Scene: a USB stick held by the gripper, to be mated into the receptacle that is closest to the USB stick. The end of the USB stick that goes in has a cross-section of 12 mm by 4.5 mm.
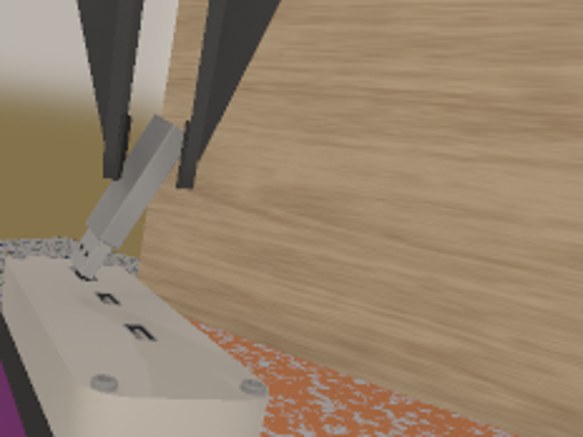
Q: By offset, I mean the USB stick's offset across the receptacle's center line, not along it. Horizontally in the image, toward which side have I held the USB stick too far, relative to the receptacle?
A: The left.
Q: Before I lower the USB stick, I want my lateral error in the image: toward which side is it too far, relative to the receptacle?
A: The left.
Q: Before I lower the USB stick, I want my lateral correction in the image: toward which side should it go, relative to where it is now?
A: The right.
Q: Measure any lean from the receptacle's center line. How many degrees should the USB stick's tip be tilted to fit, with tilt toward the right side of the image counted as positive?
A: 25°
